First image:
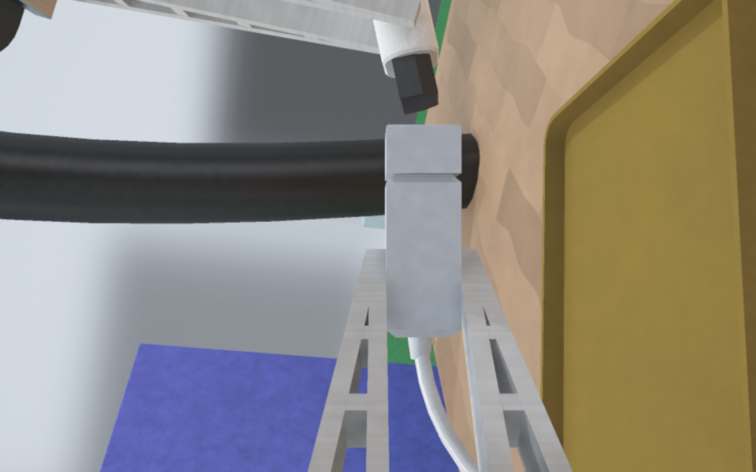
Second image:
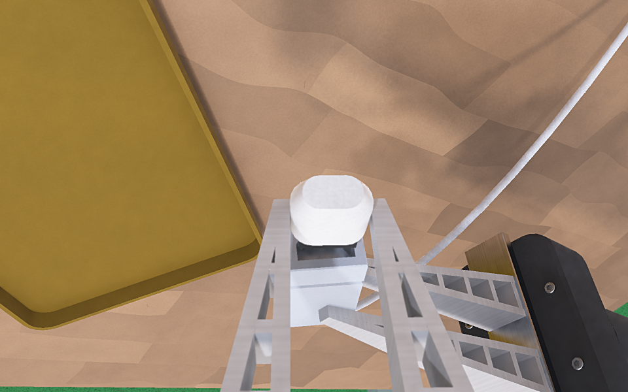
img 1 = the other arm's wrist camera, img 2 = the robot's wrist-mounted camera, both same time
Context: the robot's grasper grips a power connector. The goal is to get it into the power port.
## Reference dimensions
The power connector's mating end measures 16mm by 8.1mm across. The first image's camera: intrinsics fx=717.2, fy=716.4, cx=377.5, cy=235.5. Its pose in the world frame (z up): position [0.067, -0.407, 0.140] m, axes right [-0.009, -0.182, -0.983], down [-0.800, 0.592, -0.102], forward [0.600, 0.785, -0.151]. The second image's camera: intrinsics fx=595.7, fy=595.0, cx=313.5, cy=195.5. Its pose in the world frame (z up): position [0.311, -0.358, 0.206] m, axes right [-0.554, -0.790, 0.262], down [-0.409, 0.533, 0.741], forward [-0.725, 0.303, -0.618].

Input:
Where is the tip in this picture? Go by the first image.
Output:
(420, 103)
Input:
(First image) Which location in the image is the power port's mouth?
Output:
(420, 132)
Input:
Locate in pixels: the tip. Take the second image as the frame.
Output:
(326, 234)
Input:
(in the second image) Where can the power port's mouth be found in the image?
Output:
(325, 245)
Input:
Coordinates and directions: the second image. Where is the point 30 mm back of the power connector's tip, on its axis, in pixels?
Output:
(332, 193)
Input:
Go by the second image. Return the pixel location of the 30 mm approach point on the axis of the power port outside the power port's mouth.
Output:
(334, 185)
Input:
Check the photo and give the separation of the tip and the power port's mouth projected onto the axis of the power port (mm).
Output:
6 mm
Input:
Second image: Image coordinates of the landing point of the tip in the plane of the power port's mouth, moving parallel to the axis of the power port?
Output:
(325, 245)
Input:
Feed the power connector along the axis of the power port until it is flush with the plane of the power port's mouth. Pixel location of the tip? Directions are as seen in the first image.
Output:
(420, 132)
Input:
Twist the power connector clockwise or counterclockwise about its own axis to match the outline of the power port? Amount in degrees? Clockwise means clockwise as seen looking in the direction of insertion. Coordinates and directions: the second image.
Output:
Counterclockwise, 4.6°
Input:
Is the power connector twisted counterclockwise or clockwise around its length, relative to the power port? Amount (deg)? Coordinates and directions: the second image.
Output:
Clockwise, 4.6°
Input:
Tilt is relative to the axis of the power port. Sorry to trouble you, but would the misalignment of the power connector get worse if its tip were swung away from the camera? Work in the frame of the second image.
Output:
Yes
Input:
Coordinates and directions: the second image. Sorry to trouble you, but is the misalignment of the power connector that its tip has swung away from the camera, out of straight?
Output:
Yes
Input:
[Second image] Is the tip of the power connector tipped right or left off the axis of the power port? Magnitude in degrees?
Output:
0.0°
